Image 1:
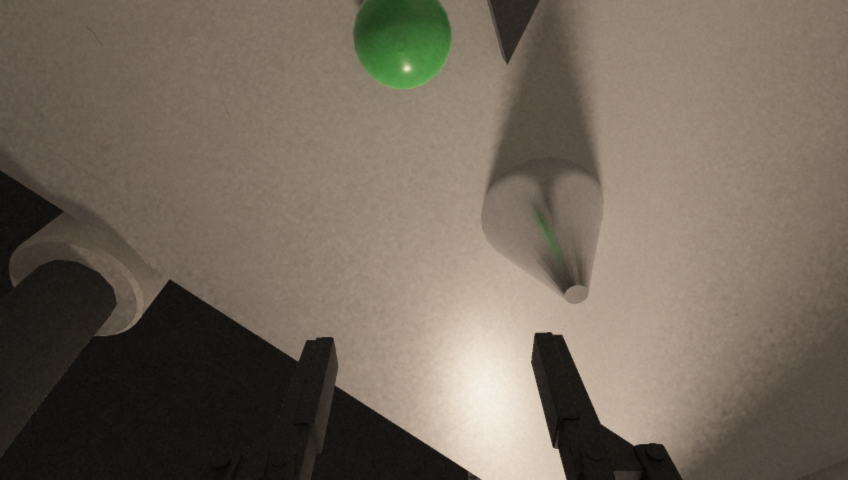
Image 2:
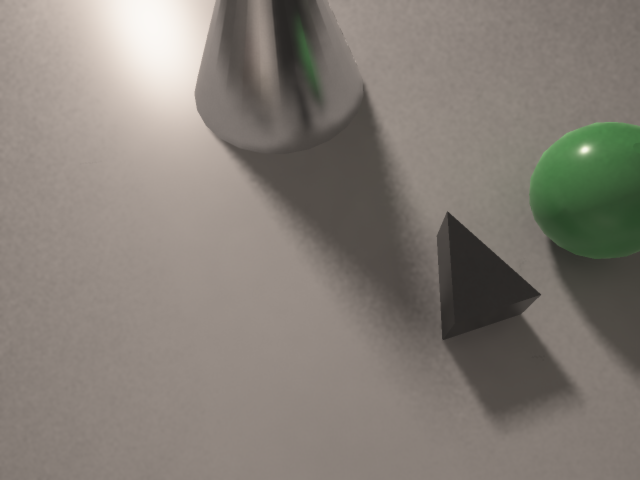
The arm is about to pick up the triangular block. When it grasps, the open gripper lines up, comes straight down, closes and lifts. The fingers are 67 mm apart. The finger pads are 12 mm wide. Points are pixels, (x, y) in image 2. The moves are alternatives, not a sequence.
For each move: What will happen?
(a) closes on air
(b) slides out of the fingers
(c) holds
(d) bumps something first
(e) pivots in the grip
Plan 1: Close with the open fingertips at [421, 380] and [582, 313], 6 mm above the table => a
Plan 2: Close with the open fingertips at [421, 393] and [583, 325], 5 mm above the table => a
